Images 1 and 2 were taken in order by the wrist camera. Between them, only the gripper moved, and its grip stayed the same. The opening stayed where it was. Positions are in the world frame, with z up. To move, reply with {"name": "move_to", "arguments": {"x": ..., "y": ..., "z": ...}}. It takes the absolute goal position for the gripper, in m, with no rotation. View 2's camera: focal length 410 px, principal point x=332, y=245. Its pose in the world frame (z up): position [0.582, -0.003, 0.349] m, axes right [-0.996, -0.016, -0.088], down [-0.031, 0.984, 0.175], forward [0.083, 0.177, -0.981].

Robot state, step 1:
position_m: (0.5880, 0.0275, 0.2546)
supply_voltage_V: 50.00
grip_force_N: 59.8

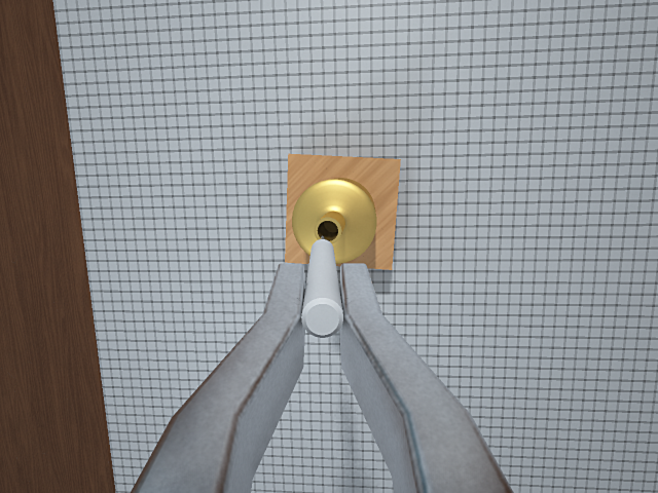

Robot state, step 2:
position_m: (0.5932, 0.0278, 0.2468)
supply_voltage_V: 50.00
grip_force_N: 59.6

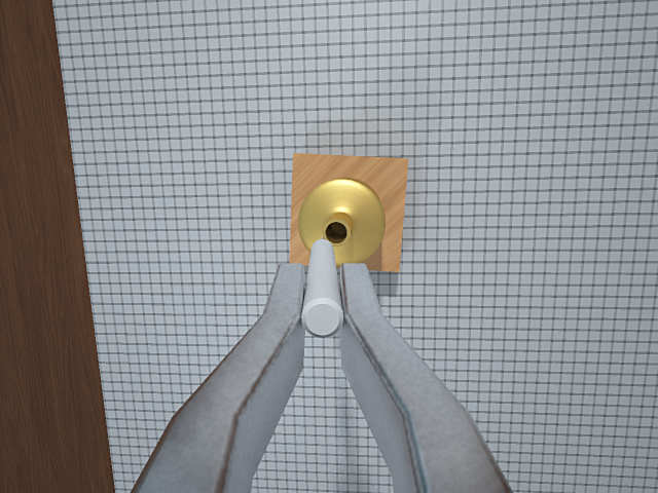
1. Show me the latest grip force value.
59.6 N
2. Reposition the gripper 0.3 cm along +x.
{"name": "move_to", "arguments": {"x": 0.5962, "y": 0.0278, "z": 0.2468}}
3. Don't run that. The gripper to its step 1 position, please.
{"name": "move_to", "arguments": {"x": 0.5880, "y": 0.0275, "z": 0.2546}}
